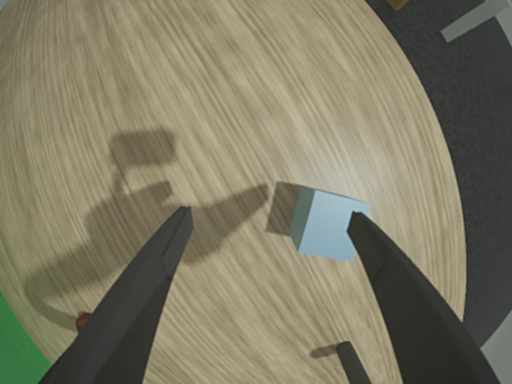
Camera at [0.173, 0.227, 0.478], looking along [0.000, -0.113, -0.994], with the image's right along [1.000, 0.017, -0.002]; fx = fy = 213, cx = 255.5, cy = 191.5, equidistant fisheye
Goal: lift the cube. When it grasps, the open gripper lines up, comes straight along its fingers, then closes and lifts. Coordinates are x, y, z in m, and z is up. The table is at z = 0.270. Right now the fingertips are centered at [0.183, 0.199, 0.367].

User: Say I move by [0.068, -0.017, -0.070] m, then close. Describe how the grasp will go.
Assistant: It's held firmly, and lifts cleanly.

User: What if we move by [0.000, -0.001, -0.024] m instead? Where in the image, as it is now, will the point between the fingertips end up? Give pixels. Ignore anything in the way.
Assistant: [270, 212]

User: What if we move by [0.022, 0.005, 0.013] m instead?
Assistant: [319, 216]
